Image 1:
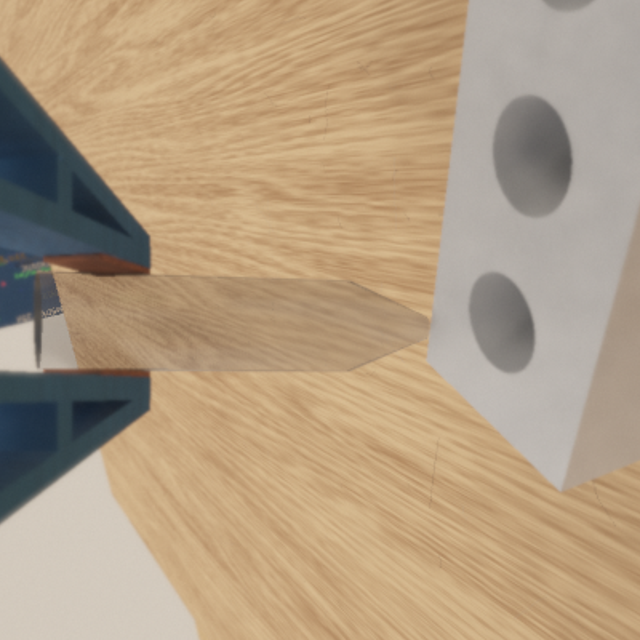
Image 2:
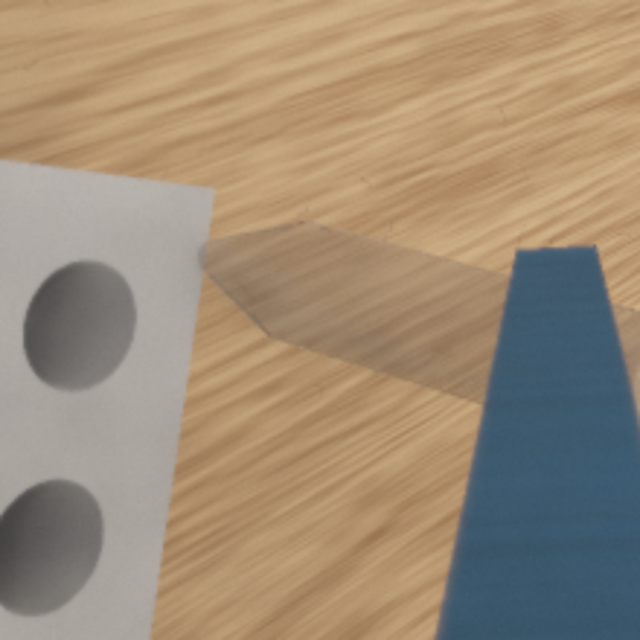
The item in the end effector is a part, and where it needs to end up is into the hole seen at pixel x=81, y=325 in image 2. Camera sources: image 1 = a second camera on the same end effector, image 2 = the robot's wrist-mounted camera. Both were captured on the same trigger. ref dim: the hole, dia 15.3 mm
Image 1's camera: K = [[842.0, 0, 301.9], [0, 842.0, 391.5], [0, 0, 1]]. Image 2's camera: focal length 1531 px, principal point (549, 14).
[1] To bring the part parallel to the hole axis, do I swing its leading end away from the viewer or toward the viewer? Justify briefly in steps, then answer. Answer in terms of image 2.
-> If it were straight, the part would be seen about 38° from end-on
It's seen about 55° from end-on
Its rear end leans 55 - 38 = 17° away from the viewer, so its leading end points toward the viewer
Answer: Away

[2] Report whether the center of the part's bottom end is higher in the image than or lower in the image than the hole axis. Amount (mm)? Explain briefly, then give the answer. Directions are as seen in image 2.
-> Leading end at (206, 254), hole at (81, 325)
Gap along the axis ≈ 1.9 mm
Pushed straight in, it lands at (197, 253)
Its miss has a component of 89.9 px toward the top of the picture
Scale that way ≈ 8.43 px/mm
Offset = 89.9 / 8.43 = 10.7 mm
Answer: 10.7 mm higher

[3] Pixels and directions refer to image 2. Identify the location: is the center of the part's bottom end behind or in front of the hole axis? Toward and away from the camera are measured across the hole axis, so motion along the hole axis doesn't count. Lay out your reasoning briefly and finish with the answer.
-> Image 2: leading end at (206, 254), hole at (81, 325)
Image 1: leading end at (425, 327), hole at (500, 323)
Let g be the gap along the axis, d the offset away from image 2's camera, and s the offset downward in image 2
s ≈ -10.7 mm
In image 2 it looks 12.5 mm out along the axis: 0.57 g + 0.82 d + 0.04 s = 12.5
In image 1 it looks 11.6 mm out along the axis: 0.82 g + 0.4 d - 0.4 s = 11.6
Solving: g = 1.9 mm, d = 14.5 mm
Answer: Behind

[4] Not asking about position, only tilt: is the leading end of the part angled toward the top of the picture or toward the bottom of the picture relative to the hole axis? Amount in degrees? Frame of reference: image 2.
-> 6° up
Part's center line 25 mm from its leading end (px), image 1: (275, 325)
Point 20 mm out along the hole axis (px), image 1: (381, 359)
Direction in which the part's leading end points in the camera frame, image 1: [0.98, 0.00, 0.22]
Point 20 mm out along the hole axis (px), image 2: (186, 346)
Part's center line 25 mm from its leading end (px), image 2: (376, 304)
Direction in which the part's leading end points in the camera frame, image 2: [-0.89, -0.17, 0.42]
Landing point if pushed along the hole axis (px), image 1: (435, 324)
